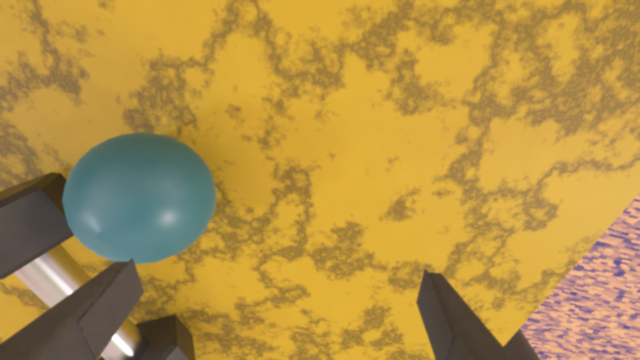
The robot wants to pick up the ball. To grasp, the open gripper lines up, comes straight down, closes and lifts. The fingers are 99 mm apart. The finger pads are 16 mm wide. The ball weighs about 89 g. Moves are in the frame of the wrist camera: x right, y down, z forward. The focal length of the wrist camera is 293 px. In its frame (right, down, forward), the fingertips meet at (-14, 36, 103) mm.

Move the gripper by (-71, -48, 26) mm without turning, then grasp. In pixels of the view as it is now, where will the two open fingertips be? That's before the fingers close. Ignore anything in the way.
(15, 148) and (239, 156)

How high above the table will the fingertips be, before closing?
42 mm

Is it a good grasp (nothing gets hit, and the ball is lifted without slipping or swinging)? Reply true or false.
false
